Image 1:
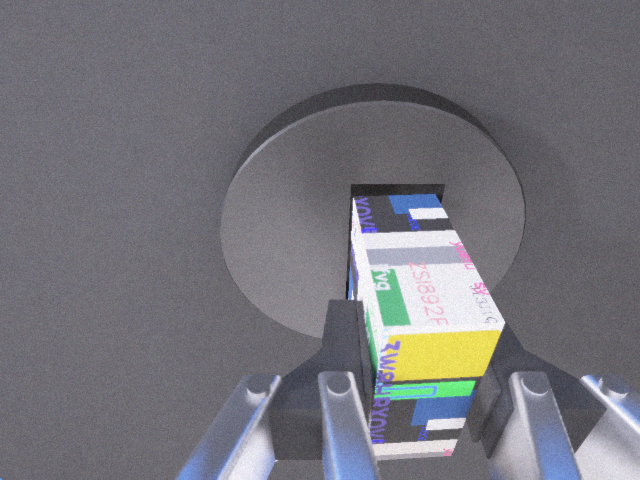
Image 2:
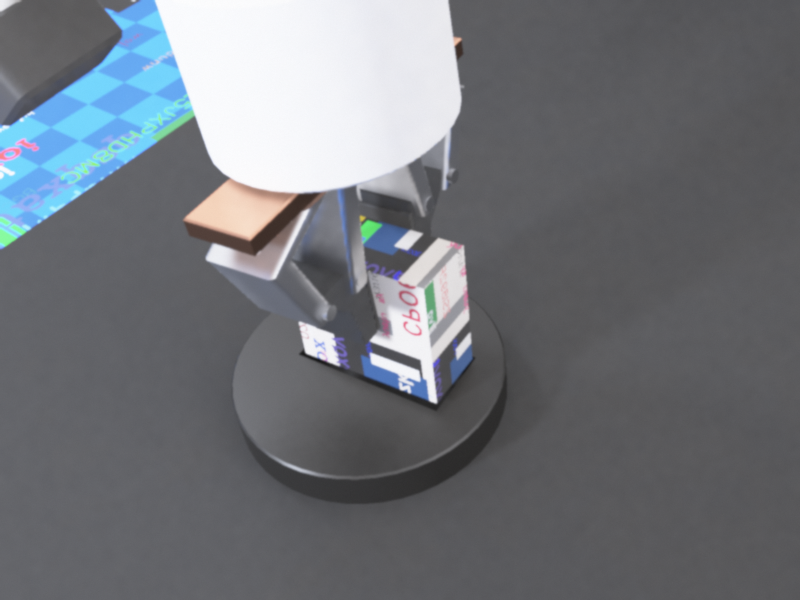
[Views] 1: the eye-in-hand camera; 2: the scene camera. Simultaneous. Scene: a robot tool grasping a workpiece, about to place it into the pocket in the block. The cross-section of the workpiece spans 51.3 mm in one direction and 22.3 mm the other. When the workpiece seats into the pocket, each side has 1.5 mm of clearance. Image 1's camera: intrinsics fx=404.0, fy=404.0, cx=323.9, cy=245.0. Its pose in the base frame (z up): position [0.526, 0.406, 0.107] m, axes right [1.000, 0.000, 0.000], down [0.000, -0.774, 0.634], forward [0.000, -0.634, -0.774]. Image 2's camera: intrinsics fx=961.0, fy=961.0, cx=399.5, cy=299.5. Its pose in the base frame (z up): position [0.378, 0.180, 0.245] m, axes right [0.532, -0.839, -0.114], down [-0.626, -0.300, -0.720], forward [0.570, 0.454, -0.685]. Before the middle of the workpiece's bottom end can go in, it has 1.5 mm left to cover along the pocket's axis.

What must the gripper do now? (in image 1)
Tilt the workpiece's rear end 3.7 degrees left, pivoting on its leading end. Move the workpiece 1 mm right and 1 mm towards the camera. Then push it straight in.
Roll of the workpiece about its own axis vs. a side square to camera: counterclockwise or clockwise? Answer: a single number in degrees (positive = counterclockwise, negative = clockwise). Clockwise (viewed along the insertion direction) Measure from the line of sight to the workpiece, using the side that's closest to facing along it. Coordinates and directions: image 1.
-16.8
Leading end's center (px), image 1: x=385, y=267
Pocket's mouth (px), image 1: x=388, y=260
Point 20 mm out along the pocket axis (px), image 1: x=397, y=309
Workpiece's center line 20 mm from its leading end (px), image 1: x=399, y=315
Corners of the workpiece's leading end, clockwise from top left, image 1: x=353, y=196, x=435, y=193, x=410, y=321, x=347, y=324
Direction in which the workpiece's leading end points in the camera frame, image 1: [-0.06, -0.61, 0.79]
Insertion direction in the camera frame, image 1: [0.00, -0.63, 0.77]
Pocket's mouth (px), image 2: x=385, y=356
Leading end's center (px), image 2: x=387, y=355
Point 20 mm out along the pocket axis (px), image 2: x=378, y=313
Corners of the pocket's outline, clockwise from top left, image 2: x=341, y=307, x=475, y=357, x=436, y=411, x=298, y=354
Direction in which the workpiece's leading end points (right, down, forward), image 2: [0.10, 0.76, 0.64]
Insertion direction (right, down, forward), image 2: [0.11, 0.72, 0.68]
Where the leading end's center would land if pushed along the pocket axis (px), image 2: x=388, y=359
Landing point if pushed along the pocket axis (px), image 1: x=385, y=263
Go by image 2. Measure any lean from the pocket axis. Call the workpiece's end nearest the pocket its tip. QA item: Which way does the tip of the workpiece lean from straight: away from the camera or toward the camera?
The tip leans 3.7° toward the camera.
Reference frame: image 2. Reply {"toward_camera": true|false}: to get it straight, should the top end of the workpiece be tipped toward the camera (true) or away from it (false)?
{"toward_camera": true}
